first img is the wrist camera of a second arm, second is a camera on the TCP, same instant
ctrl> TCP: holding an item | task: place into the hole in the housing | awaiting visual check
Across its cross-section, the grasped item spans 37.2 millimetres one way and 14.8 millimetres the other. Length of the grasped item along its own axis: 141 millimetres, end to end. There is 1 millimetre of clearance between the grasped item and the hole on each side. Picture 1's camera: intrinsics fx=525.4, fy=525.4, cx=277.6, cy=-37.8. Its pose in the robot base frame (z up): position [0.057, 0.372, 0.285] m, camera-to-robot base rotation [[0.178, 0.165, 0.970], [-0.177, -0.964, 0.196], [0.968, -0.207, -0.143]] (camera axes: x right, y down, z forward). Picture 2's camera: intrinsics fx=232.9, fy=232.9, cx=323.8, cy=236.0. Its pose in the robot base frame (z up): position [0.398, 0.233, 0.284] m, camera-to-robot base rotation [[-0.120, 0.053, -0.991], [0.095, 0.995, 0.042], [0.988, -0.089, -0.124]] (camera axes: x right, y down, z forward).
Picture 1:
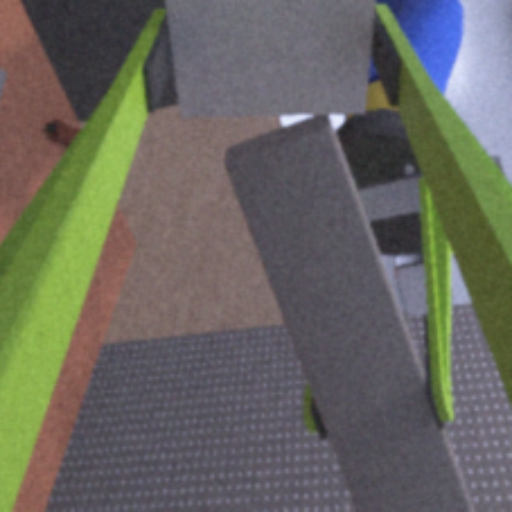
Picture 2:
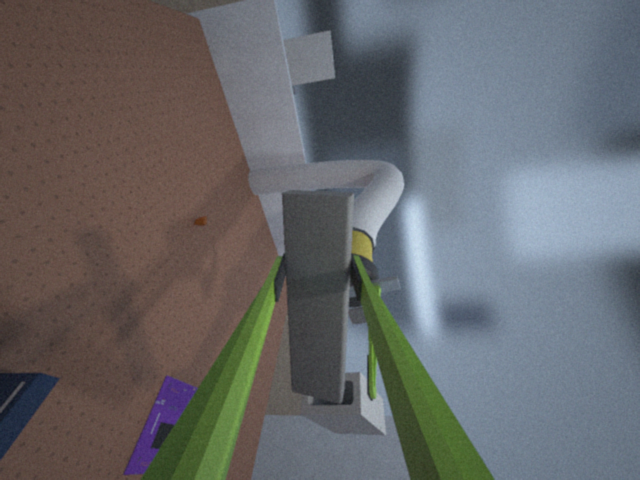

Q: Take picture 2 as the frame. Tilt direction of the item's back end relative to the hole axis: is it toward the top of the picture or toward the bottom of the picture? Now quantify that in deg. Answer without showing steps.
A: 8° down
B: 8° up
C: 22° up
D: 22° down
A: C
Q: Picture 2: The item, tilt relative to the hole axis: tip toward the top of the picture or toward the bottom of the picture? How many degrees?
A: 22° down
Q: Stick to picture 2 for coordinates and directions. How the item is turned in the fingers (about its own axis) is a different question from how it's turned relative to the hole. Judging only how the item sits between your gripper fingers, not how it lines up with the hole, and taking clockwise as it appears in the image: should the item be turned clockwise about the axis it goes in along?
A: No
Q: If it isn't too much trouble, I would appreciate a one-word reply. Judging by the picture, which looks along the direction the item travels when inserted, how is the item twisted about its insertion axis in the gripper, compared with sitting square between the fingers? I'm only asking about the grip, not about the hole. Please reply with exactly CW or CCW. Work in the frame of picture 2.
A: CW
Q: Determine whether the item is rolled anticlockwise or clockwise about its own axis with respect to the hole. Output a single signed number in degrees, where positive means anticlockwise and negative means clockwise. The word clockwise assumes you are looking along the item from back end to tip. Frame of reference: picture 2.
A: -5
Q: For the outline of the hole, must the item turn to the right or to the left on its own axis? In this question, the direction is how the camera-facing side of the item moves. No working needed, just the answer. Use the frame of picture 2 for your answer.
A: Right
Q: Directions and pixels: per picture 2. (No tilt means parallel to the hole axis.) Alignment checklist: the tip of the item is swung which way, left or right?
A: left
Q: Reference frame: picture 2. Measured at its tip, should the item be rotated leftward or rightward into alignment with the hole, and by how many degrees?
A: Rightward, 21°
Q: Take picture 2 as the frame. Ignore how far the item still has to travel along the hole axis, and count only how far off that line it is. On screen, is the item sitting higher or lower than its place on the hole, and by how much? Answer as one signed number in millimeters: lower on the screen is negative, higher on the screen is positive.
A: -4.1 mm
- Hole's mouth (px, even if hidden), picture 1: [272, 82]
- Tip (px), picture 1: [277, 136]
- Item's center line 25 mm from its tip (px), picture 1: [303, 205]
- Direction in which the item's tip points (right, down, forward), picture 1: [-0.35, -0.94, -0.05]
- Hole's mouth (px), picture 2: [330, 392]
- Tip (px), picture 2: [318, 388]
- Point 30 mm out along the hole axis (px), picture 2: [315, 380]
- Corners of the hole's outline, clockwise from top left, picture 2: [309, 381], [353, 380], [353, 405], [307, 405]
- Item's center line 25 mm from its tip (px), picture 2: [318, 361]
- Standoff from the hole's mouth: 27.0 mm
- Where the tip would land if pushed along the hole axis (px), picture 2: [331, 398]
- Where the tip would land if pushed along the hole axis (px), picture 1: [276, 73]
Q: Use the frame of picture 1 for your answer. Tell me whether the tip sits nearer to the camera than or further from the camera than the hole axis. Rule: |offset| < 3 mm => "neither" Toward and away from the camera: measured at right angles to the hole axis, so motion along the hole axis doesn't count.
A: Further
